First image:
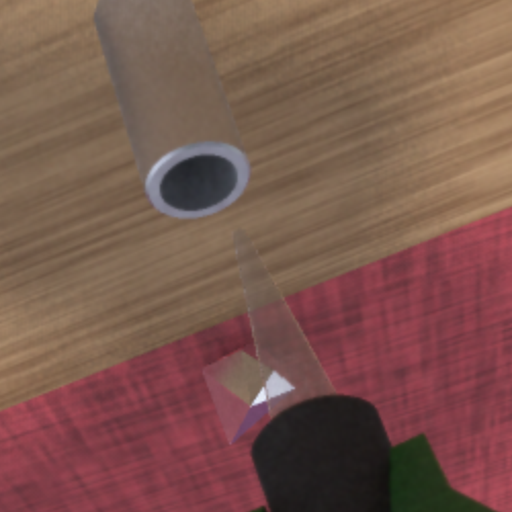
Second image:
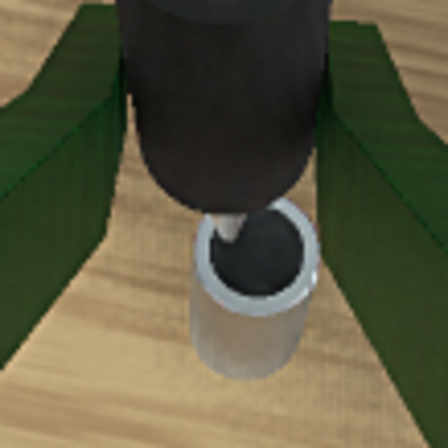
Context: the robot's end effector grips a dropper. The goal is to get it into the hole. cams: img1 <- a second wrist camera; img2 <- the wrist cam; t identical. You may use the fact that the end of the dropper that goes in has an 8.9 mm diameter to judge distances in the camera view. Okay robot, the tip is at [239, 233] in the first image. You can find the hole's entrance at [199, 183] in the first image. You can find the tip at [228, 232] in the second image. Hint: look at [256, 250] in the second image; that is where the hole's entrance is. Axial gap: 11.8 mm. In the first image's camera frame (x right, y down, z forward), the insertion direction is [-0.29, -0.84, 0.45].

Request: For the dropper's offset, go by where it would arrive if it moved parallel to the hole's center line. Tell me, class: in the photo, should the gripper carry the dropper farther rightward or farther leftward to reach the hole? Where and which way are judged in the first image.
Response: It should carry it farther leftward.
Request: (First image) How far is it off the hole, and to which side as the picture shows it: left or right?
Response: 2.8 mm to the right
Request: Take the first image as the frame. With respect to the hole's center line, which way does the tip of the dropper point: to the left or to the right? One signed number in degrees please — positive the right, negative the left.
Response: -1.6
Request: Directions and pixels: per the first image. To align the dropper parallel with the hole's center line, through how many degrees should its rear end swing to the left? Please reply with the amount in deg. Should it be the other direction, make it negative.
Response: 1.6
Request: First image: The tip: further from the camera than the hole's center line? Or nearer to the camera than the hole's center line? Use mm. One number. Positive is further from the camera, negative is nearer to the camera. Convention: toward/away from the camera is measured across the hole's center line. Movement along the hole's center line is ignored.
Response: -2.6
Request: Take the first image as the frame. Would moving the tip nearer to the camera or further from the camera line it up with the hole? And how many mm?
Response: 2.6 mm further
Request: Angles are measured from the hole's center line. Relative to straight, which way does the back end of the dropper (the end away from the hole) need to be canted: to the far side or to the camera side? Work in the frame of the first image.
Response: Far side
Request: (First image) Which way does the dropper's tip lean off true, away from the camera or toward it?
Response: Away
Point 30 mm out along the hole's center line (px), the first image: [259, 369]
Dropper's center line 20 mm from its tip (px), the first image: [286, 359]
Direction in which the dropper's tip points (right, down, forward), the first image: [-0.31, -0.82, 0.47]
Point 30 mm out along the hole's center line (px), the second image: [271, 158]
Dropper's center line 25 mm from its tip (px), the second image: [226, 153]
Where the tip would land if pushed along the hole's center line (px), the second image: [225, 264]
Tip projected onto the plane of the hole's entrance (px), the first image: [215, 164]
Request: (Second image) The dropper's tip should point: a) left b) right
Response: a
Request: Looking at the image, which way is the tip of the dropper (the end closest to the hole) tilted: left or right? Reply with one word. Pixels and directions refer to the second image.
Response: right
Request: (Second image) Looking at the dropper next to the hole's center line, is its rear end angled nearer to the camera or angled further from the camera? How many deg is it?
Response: 1.3° nearer
